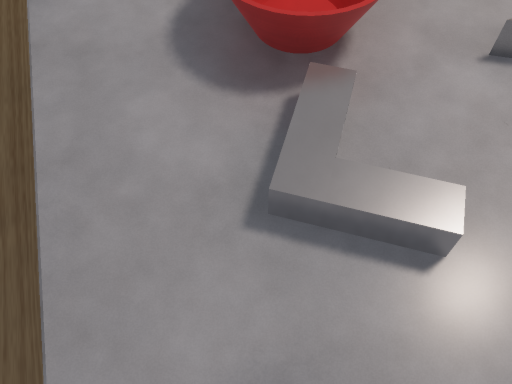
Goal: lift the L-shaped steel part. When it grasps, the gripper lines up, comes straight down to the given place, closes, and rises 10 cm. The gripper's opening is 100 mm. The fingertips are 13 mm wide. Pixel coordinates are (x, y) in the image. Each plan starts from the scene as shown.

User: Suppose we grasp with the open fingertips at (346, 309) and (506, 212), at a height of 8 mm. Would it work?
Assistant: No

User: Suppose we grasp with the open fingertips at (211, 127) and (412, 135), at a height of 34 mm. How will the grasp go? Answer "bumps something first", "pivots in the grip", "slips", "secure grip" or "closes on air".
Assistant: closes on air

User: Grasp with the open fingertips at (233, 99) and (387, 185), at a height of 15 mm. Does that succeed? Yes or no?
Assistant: No
